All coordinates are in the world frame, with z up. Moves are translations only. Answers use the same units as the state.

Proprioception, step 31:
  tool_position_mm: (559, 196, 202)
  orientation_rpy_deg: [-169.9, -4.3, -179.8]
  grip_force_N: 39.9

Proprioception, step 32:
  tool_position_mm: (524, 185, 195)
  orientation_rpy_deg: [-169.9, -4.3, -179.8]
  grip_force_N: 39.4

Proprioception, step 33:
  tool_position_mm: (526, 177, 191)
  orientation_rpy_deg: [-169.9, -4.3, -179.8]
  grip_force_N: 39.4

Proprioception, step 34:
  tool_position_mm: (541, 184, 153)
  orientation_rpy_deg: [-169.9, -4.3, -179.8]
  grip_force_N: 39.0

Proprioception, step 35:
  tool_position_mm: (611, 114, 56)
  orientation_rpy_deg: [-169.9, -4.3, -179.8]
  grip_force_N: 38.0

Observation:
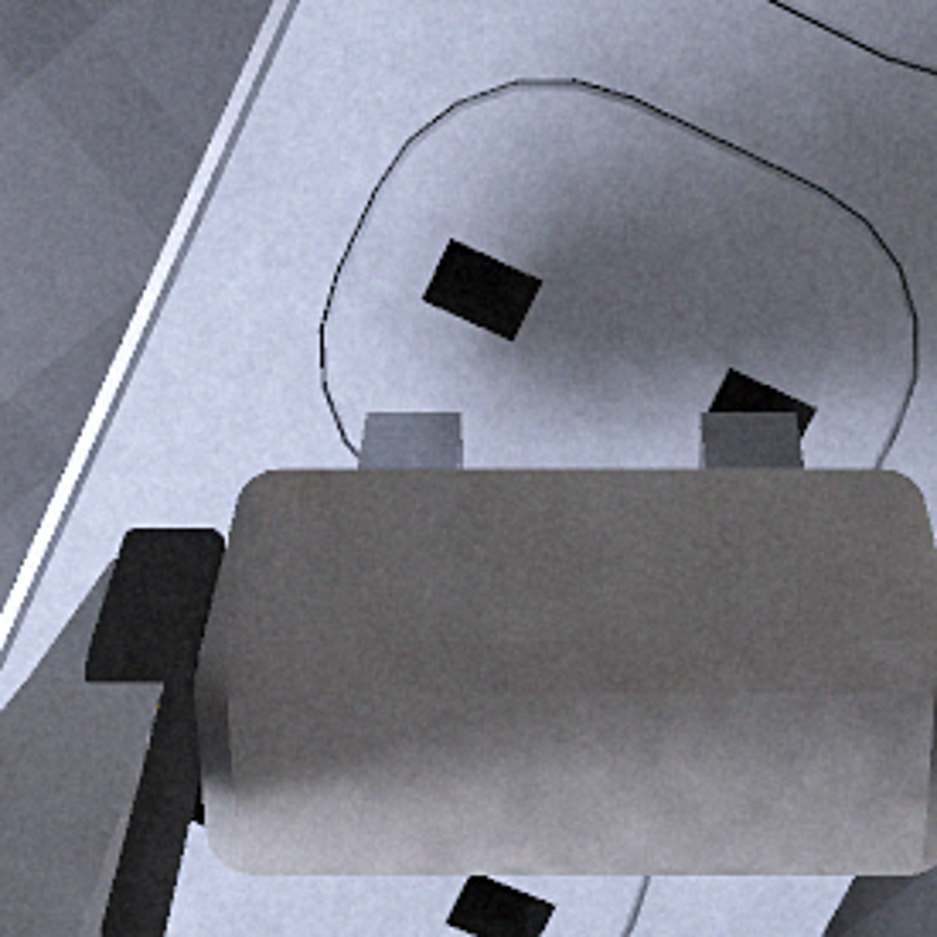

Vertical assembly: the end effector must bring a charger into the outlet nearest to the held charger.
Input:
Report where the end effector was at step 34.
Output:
(541, 184, 153)
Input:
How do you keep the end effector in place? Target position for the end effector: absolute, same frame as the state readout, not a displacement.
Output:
(611, 114, 56)
